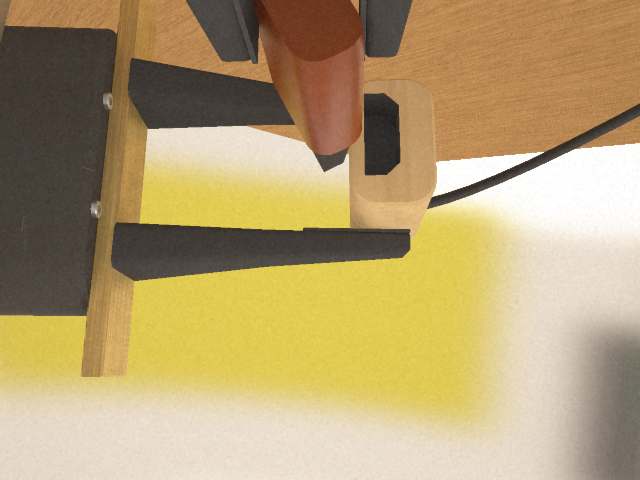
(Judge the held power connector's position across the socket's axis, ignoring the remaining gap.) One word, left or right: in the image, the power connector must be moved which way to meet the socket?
right
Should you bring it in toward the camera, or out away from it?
Out away from it
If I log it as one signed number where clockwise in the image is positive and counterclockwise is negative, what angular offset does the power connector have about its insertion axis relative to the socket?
-27°
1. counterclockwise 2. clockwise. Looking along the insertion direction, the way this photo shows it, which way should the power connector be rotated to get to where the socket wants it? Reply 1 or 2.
2
